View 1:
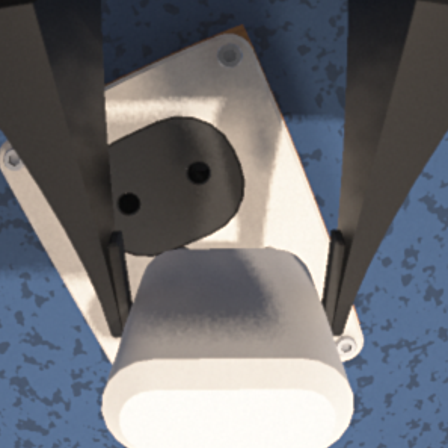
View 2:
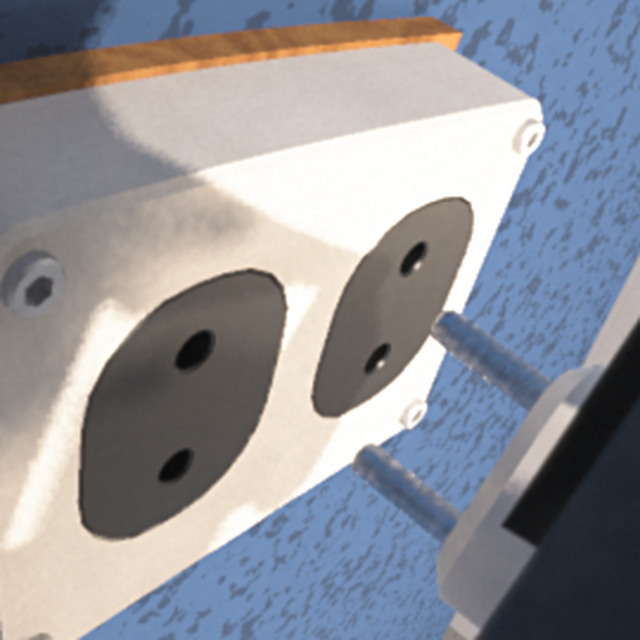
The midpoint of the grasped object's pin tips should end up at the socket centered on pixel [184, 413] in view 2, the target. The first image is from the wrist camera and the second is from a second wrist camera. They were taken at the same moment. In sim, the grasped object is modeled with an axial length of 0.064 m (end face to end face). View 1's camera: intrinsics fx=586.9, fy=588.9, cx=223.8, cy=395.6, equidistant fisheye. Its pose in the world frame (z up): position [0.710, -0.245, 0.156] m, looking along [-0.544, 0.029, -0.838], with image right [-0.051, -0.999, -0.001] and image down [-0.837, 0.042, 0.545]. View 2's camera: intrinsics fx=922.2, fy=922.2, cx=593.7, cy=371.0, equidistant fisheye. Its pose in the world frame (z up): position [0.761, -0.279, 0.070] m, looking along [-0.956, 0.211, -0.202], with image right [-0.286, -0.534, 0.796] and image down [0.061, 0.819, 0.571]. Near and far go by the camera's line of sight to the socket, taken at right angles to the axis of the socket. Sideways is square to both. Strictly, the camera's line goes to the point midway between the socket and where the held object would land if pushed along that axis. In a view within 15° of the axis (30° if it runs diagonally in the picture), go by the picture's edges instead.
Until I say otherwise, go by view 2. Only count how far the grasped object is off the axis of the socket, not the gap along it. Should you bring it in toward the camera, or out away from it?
In toward the camera
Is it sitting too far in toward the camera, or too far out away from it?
Too far out away from it
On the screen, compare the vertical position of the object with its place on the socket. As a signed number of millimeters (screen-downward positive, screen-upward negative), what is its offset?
-18.7 mm
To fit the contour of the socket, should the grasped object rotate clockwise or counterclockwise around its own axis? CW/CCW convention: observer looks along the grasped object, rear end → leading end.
counterclockwise
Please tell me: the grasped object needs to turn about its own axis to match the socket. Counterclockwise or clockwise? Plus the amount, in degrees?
counterclockwise, 23 degrees
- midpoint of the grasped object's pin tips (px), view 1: x=226, y=254
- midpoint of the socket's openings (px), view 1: x=162, y=188
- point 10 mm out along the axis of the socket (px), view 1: x=158, y=198
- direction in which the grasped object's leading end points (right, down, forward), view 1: [0.00, -0.55, 0.84]
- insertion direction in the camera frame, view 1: [0.00, -0.55, 0.84]
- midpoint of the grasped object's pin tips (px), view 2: x=399, y=389
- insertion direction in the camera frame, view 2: [-0.80, -0.57, 0.20]
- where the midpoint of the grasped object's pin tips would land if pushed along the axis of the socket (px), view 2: x=295, y=306
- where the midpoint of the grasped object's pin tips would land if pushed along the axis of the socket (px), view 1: x=226, y=231
